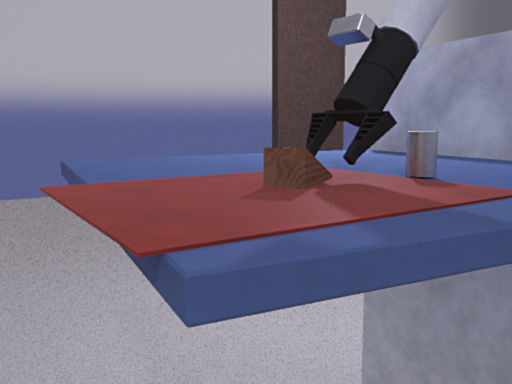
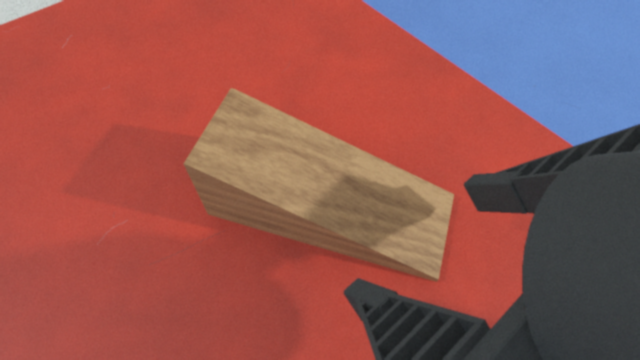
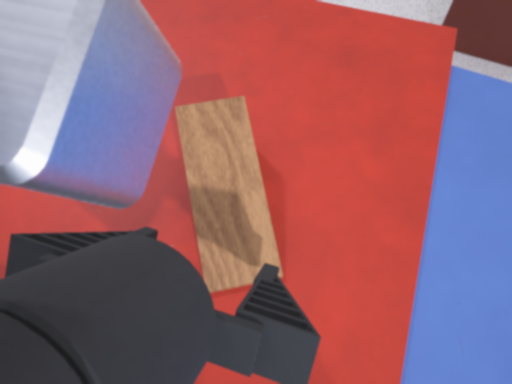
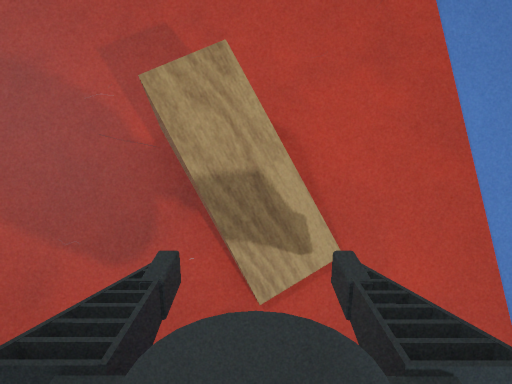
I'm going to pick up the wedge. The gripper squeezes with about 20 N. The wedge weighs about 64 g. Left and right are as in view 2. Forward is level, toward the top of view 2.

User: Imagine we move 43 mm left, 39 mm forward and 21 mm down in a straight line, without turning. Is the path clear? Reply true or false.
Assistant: false
